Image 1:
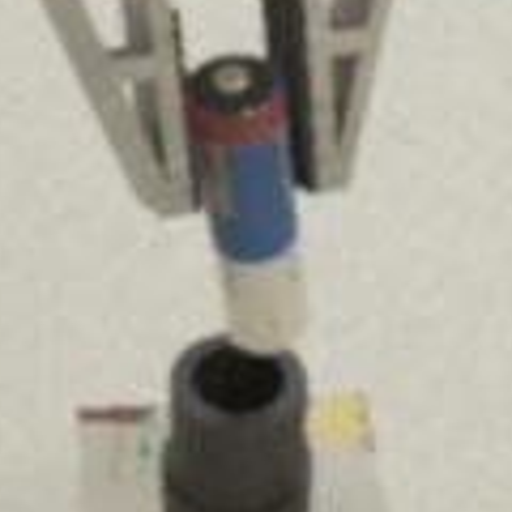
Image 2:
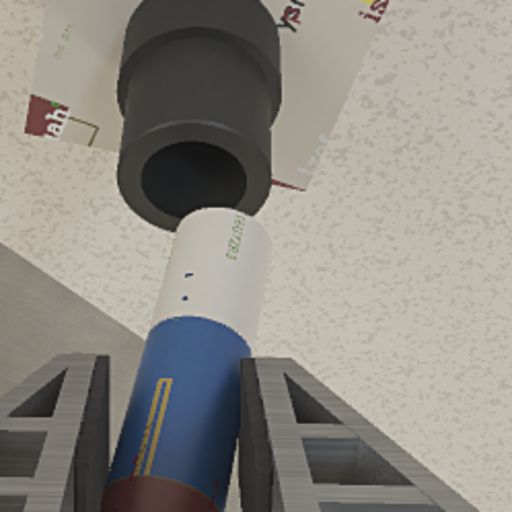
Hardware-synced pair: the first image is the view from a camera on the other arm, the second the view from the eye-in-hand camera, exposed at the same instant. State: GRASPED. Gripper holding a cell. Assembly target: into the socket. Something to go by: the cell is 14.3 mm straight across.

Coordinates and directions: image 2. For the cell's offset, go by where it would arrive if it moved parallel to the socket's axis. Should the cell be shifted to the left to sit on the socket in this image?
Yes
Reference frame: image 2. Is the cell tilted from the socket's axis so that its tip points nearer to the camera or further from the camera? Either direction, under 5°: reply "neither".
neither
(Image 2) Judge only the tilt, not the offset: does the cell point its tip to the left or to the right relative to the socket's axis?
Right
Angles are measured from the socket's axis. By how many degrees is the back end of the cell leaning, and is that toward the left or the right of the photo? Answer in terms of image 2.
8°, toward the left.
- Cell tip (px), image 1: [268, 321]
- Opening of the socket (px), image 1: [238, 378]
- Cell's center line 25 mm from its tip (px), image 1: [251, 212]
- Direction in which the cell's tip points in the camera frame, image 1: [0.07, 0.56, 0.82]
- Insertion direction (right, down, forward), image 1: [-0.06, 0.61, 0.79]
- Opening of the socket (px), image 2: [193, 182]
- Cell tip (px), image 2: [224, 241]
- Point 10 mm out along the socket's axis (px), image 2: [190, 227]
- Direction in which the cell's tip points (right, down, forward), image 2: [0.21, -0.67, 0.71]
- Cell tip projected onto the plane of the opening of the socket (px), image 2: [225, 184]
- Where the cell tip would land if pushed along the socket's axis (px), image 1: [266, 373]
